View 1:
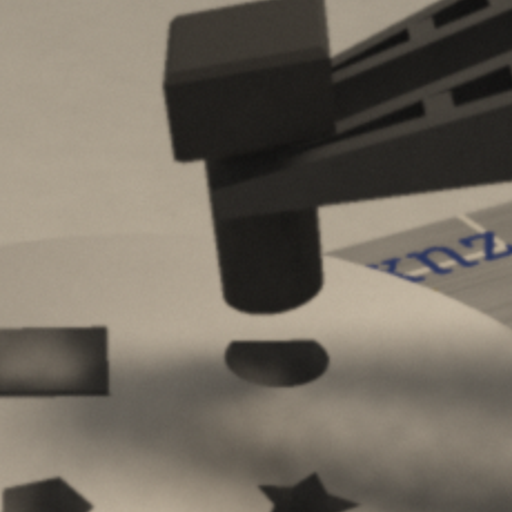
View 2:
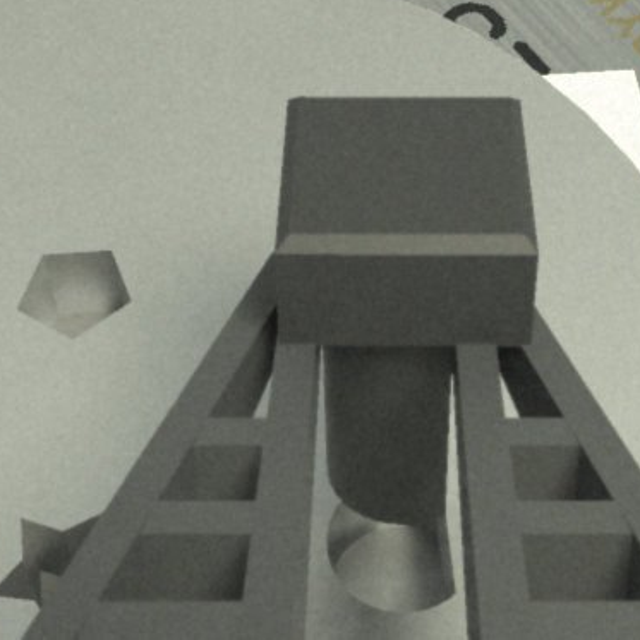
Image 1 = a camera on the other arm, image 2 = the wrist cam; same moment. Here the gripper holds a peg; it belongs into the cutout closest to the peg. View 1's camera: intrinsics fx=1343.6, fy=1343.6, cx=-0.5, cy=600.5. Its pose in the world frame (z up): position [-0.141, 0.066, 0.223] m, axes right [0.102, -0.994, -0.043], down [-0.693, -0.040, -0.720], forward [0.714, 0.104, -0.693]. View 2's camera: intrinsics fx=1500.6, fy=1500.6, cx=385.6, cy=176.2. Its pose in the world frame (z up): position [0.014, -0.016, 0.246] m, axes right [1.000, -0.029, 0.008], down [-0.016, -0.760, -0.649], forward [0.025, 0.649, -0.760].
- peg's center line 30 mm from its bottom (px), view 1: (248, 67)
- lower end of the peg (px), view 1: (272, 288)

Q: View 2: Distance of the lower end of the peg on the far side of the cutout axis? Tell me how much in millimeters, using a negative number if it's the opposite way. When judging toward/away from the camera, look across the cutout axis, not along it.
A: 2

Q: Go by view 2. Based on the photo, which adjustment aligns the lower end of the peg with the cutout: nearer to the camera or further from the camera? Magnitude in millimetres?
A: nearer, 2 mm

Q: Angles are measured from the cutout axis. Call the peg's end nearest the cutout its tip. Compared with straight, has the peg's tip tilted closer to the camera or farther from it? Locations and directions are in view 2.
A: Closer to the camera.

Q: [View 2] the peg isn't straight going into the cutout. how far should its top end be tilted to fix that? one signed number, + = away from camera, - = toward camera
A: -11°

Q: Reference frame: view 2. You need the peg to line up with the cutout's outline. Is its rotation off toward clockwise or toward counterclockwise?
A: It's off toward clockwise.

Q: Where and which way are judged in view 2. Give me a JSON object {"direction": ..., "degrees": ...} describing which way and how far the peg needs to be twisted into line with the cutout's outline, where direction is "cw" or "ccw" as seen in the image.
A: {"direction": "ccw", "degrees": 5}
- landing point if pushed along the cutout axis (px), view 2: (399, 525)
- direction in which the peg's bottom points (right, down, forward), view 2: [0.00, 0.78, 0.62]
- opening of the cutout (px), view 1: (276, 357)
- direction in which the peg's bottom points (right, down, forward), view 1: [0.23, 0.71, 0.66]
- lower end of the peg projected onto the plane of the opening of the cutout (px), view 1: (265, 358)
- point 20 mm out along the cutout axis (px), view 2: (406, 429)
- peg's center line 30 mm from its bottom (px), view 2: (404, 207)
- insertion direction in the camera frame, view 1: [0.04, 0.72, 0.69]
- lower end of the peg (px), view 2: (401, 466)
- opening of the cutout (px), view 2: (402, 540)
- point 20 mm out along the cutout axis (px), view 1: (291, 225)
